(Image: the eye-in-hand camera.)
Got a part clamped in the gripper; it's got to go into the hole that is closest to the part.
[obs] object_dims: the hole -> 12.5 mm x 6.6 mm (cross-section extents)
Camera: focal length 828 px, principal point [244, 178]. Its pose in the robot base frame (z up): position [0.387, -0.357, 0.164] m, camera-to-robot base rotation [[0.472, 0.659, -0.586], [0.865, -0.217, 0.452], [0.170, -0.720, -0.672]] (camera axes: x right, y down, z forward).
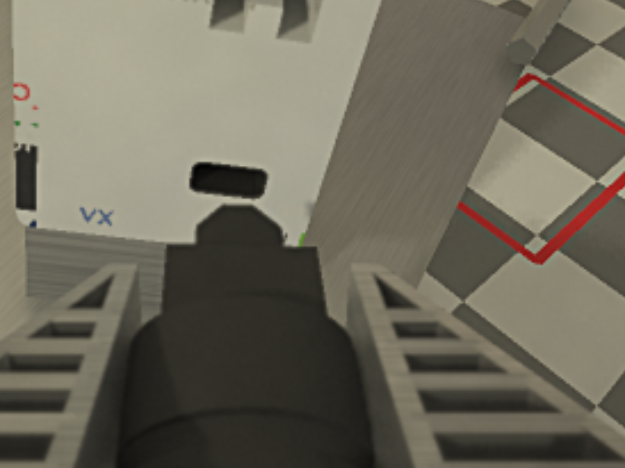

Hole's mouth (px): [228, 180]
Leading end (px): [237, 211]
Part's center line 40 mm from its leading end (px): [245, 429]
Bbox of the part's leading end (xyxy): [220, 203, 254, 218]
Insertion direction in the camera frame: [0.00, -0.68, 0.73]
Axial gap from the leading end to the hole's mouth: 20.3 mm
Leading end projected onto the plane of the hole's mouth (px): [238, 123]
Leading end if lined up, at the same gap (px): [226, 269]
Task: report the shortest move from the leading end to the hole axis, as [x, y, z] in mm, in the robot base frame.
[0.2, 0.4, -13.1]
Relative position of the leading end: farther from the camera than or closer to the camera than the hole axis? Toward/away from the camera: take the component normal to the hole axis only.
Closer
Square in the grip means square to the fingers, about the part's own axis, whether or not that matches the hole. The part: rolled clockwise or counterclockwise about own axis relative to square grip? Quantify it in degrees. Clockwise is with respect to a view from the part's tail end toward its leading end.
Clockwise, 2.9°
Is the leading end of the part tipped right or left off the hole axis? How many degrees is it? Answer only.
Left, 1.4°
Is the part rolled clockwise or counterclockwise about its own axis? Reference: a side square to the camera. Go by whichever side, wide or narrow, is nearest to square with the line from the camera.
Clockwise
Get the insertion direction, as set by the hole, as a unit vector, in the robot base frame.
[-0.88, 0.48, 0.00]
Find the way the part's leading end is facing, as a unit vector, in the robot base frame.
[-0.86, 0.47, -0.18]
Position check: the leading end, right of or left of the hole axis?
Right
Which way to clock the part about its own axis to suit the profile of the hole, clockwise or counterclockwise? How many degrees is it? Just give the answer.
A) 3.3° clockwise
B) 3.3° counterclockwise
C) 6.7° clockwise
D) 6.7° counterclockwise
C
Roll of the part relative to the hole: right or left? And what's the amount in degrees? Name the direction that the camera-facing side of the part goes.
Left, 6.7°
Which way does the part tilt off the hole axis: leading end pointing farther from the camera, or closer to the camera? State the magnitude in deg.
Farther, 10.2°
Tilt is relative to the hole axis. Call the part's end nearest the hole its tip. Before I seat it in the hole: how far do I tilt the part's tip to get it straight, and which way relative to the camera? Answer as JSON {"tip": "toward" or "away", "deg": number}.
{"tip": "toward", "deg": 10.2}
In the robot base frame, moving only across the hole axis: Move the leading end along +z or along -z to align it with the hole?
-z
